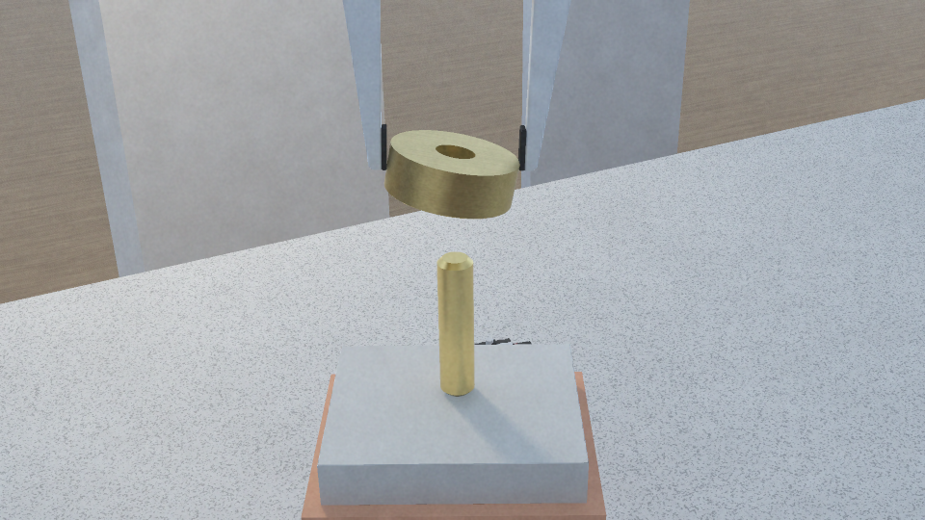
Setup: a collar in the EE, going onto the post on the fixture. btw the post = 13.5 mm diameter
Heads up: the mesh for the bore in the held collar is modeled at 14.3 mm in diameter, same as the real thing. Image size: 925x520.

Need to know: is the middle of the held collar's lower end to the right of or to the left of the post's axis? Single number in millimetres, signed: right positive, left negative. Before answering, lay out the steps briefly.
Bottom at (447, 193), post at (454, 257)
Gap along the axis ≈ 25.8 mm
Pushed straight on, it lands at (449, 258)
Its miss has a component of 5.6 px left
Scale that way ≈ 2.72 px/mm
Offset = 5.6 / 2.72 = 2.1 mm
Answer: -2.1
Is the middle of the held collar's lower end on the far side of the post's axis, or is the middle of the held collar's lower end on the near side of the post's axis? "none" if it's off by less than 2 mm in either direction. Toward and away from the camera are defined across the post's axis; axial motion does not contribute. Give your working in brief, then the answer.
Bottom at (447, 193), post at (454, 257)
Gap along the axis ≈ 25.8 mm
Pushed straight on, it lands at (449, 258)
Its miss has a component of 0.6 px to the near side
Scale that way ≈ 1.24 px/mm
Offset = 0.6 / 1.24 = 0.5 mm
Answer: none
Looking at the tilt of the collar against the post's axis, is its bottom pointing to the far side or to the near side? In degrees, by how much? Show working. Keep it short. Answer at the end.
If it were straight, the collar would be seen about 66° from end-on
It's seen about 70° from end-on
Its top leans 70 - 66 = 4° to the far side, so its bottom points to the near side
Answer: 4° to the near side
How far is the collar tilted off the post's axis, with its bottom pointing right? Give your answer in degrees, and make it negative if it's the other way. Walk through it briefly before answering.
Bottom at (447, 193)
10 mm back along its center line: (452, 167)
If it were straight, that would be at (447, 167)
The difference has a component of 5.4 px right
At about 2.84 px/mm, that's 5.4 / 2.84 = 1.9 mm
Its top leans asin(1.9 / 10) = 11° that way, so its bottom points left
Answer: -11
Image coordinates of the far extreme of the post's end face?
(454, 251)
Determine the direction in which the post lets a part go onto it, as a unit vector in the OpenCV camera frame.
[0.01, 0.89, 0.46]
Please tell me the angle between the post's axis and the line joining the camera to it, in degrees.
63
